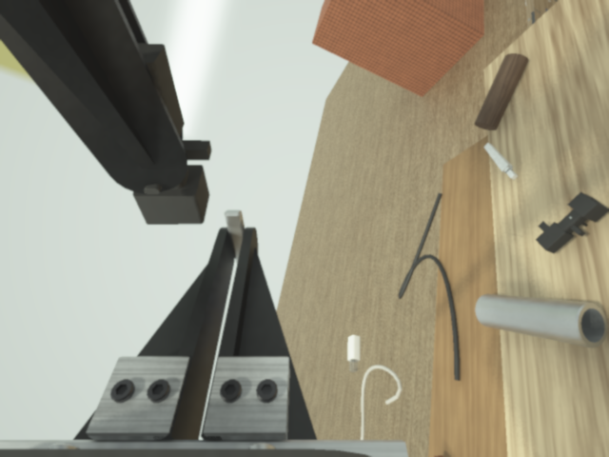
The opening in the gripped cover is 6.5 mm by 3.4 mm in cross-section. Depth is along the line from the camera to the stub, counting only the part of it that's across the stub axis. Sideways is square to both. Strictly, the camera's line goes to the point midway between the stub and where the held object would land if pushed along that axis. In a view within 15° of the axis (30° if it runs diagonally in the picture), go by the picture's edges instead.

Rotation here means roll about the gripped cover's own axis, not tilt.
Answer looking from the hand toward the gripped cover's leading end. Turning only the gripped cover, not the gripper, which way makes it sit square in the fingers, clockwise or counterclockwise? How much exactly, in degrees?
counterclockwise, 16°
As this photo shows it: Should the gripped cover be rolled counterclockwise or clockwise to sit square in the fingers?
counterclockwise
